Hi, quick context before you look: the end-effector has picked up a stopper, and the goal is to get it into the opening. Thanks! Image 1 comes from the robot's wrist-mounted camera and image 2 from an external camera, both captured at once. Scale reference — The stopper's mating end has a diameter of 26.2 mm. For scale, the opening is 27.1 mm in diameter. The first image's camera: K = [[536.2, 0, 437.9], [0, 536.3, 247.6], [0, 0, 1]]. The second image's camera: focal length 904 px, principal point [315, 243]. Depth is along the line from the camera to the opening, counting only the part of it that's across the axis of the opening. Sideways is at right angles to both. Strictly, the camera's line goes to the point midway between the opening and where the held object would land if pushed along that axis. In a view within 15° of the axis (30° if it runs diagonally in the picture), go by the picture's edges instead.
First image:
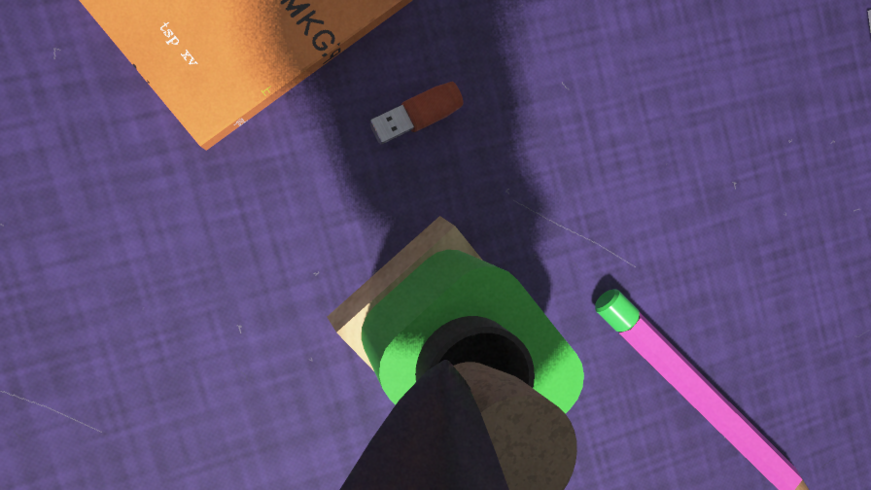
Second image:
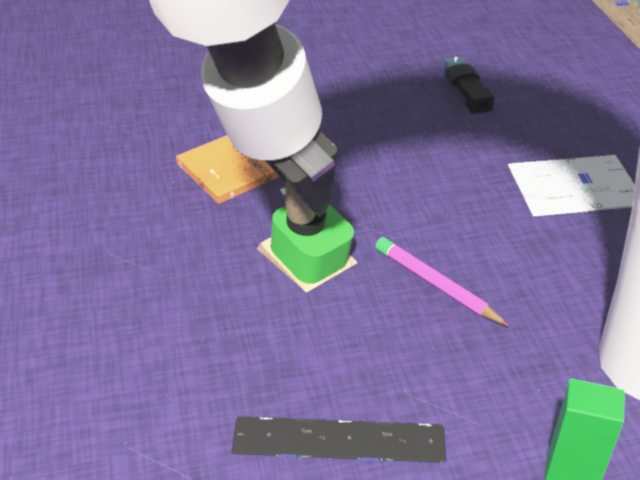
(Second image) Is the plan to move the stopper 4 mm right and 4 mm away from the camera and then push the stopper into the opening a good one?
Yes. It's already straight, so go ahead.
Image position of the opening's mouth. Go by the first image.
[481, 383]
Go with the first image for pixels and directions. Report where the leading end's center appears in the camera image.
[465, 399]
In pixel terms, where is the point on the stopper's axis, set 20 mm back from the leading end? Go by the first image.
[495, 435]
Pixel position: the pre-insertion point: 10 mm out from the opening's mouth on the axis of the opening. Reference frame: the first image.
[496, 398]
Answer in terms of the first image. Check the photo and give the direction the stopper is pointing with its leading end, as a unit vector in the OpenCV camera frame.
[-0.28, -0.14, 0.95]
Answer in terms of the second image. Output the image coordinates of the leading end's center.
[300, 214]
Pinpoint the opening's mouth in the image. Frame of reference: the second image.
[306, 212]
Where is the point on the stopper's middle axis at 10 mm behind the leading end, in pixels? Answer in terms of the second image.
[302, 205]
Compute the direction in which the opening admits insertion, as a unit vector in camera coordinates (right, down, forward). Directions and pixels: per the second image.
[-0.10, 0.65, 0.75]
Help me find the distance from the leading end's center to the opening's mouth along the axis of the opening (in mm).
1
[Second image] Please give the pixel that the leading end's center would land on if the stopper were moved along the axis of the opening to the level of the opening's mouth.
[300, 215]
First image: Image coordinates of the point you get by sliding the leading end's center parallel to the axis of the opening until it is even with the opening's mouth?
[464, 398]
